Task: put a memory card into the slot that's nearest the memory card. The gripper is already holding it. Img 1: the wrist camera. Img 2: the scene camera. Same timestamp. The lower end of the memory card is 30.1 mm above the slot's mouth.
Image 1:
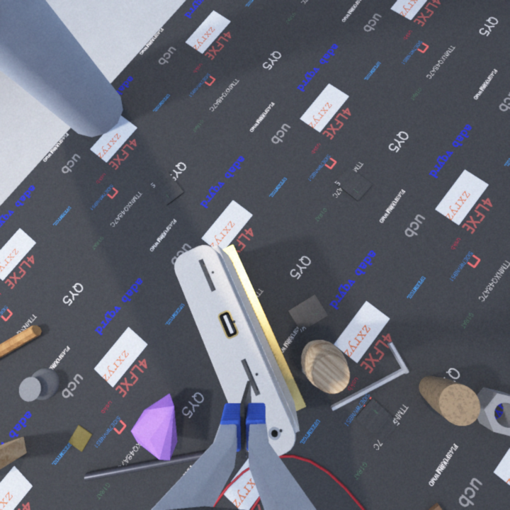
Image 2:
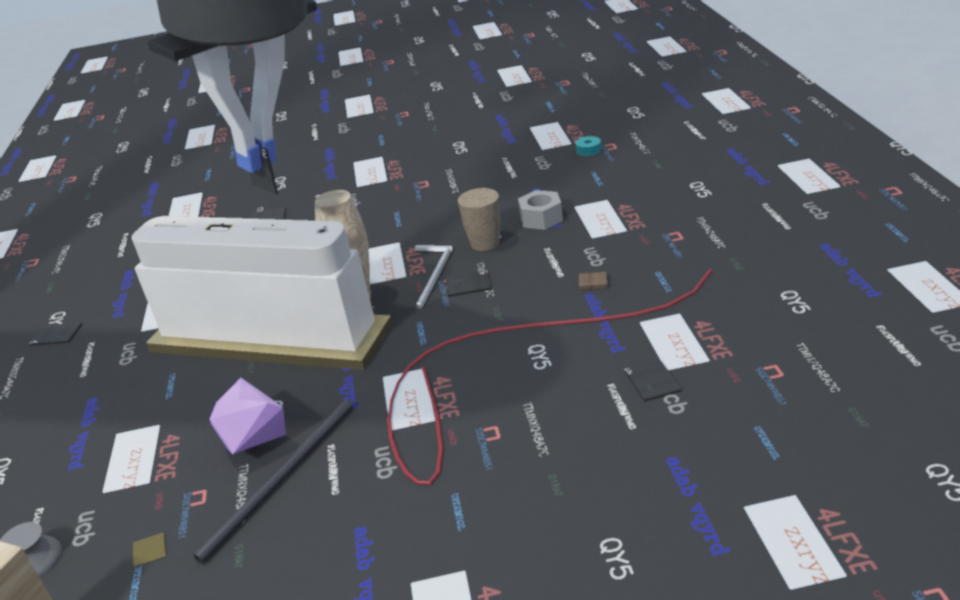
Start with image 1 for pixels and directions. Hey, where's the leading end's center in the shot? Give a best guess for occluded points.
(249, 402)
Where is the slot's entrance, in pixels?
(250, 377)
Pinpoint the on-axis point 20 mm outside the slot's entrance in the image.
(247, 386)
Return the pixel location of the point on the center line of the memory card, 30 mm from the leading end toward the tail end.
(243, 429)
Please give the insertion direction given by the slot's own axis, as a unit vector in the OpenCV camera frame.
[0.07, 0.15, 0.99]
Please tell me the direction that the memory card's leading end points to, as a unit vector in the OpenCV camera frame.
[0.08, 0.09, 0.99]
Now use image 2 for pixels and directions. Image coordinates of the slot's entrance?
(269, 229)
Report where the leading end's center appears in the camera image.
(265, 189)
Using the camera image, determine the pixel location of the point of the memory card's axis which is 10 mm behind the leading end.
(261, 175)
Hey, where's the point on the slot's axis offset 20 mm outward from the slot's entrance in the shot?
(261, 202)
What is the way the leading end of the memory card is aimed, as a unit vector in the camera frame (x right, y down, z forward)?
[0.10, 0.80, 0.59]
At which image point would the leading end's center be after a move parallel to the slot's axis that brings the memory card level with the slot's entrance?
(277, 229)
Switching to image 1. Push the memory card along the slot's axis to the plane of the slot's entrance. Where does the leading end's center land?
(253, 385)
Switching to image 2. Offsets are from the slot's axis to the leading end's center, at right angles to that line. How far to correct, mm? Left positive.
5 mm
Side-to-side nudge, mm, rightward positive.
-5 mm
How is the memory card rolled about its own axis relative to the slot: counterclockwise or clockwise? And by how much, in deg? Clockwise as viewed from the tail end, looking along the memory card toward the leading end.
clockwise, 23°
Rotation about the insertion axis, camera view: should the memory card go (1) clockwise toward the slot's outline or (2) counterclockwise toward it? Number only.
2
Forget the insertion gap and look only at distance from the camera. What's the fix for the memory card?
Move it away from the camera.
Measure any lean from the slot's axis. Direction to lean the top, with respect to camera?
Away from the camera.
